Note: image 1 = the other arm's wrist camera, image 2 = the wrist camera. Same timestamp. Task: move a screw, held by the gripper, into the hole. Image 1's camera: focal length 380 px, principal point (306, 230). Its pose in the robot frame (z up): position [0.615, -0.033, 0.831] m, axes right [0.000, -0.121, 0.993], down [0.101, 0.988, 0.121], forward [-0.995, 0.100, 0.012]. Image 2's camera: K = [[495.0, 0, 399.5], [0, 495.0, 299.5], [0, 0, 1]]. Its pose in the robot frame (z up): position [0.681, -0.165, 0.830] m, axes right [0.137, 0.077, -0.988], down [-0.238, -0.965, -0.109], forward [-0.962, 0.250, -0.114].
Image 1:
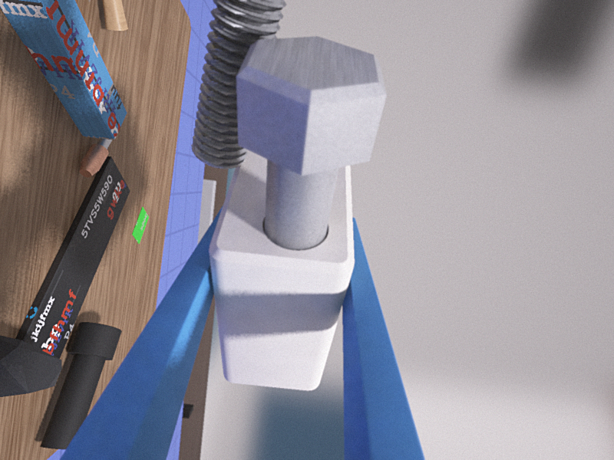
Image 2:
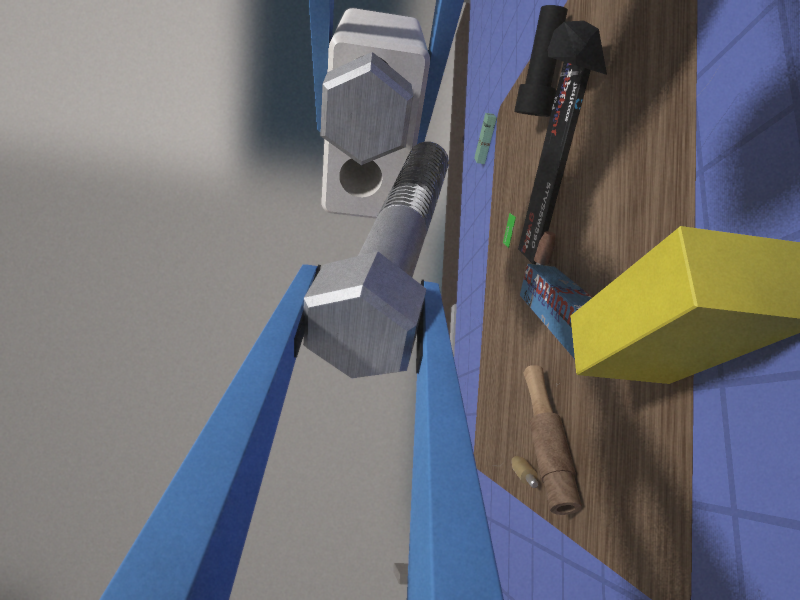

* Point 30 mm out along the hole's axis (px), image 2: (357, 205)
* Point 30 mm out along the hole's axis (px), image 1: (313, 73)
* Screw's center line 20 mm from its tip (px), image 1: (229, 103)
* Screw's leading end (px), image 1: (218, 153)
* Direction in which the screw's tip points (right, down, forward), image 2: [0.20, -0.60, 0.77]
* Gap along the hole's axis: 2 mm
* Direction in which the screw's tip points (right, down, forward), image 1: [-0.32, 0.70, 0.64]
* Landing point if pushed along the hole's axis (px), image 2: (428, 159)

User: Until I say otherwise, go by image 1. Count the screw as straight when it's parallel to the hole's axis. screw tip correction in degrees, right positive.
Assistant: 12.7

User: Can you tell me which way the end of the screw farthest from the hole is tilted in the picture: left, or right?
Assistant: Right
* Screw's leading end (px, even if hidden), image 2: (428, 161)
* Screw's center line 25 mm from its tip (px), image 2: (419, 183)

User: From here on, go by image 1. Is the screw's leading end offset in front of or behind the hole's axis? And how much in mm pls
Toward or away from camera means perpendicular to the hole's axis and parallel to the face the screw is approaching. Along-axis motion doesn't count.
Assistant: 9 mm in front
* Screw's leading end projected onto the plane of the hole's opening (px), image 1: (219, 158)
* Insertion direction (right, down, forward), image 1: [-0.10, 0.71, 0.70]
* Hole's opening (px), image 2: (360, 177)
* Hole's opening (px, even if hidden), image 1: (304, 149)

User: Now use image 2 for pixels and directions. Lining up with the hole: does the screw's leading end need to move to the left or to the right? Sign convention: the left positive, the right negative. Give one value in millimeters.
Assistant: 33

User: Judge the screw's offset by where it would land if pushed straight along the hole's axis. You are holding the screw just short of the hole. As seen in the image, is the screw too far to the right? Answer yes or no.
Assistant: Yes
